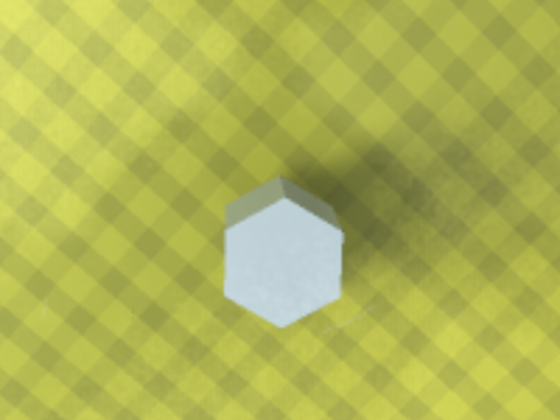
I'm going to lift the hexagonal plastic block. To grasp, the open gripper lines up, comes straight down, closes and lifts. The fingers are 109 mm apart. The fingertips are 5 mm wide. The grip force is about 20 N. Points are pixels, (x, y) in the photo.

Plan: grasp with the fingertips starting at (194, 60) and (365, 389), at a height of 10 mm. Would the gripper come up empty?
No.
